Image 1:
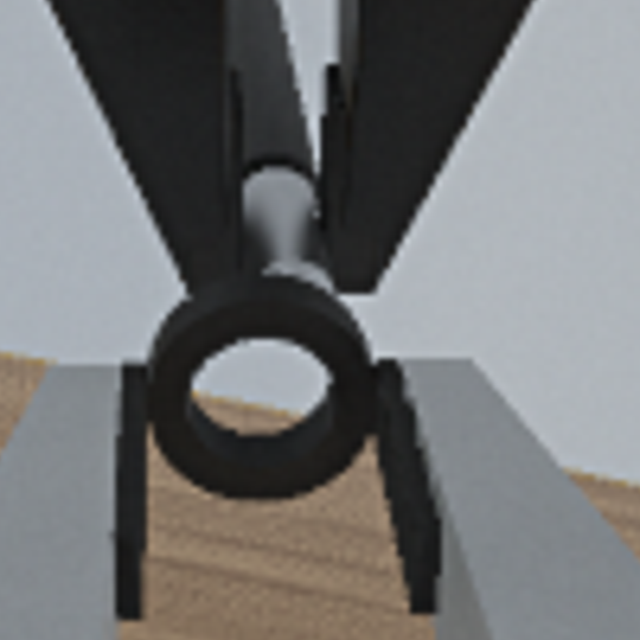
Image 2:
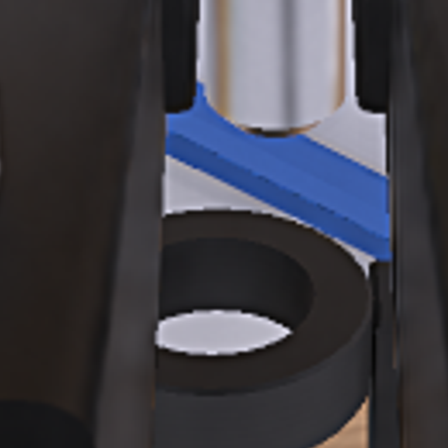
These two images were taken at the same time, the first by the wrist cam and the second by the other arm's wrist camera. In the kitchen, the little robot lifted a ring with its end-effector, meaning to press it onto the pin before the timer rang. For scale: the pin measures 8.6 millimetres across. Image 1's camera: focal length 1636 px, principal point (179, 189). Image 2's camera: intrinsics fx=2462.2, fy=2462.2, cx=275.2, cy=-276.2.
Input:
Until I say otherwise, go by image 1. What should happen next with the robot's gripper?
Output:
Shift the ring 3.8 mm to the right. Then guide it straight on.

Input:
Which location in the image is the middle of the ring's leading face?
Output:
(258, 371)

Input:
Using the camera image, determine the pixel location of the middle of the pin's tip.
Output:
(292, 307)

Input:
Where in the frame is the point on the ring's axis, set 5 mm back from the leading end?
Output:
(261, 400)

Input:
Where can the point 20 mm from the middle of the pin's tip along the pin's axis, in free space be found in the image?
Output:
(308, 413)

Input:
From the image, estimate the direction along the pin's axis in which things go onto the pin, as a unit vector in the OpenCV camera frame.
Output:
[-0.01, -0.39, 0.92]

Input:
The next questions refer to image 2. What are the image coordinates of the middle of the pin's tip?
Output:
(275, 114)

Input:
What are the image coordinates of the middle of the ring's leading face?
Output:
(214, 293)

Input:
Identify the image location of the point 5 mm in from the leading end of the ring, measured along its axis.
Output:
(215, 359)

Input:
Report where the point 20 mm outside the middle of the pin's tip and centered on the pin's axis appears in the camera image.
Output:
(275, 384)

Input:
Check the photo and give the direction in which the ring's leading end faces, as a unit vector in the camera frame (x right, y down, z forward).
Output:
[0.00, -0.93, -0.37]

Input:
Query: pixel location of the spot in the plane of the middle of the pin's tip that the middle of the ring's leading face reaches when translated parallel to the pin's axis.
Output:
(212, 116)

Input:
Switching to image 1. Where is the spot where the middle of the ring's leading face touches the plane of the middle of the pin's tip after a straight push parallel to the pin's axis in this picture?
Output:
(252, 306)
